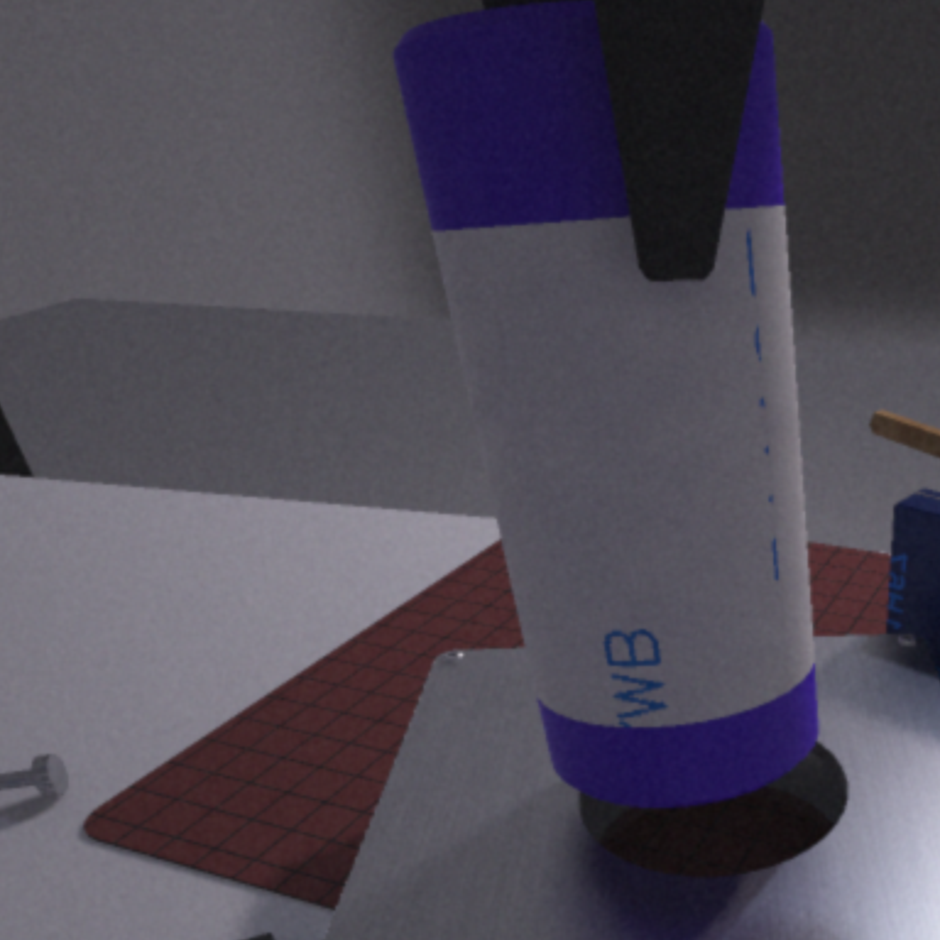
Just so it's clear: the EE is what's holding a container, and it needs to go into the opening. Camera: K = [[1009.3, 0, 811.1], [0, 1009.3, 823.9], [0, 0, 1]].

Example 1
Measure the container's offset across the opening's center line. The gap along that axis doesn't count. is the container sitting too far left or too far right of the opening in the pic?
too far left
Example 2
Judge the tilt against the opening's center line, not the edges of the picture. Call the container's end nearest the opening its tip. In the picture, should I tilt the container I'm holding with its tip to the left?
Yes
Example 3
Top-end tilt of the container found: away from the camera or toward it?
The top end is tilted 8° away from the camera.
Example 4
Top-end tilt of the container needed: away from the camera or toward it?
The top end needs tilting 8° toward the camera.
